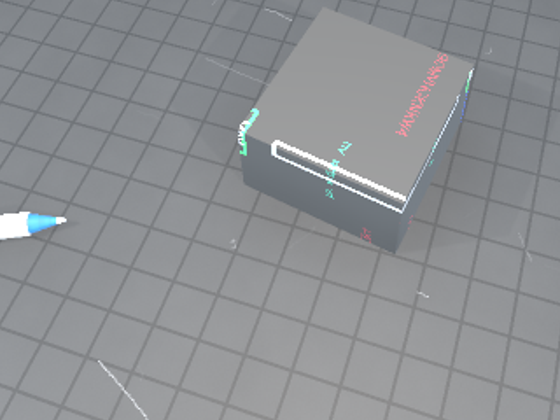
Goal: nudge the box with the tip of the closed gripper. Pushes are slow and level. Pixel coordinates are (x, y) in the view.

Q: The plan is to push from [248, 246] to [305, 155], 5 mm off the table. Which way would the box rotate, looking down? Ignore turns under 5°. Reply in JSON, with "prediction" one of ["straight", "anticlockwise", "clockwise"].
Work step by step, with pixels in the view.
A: In the view, it goes mostly up.
The center of mass is at [357, 125]. Projected to the push's height, it's at [356, 146].
The push's line passes left of the center of mass.
Pushing up, left of the center of mass, turns it clockwise.
Answer: {"prediction": "clockwise"}
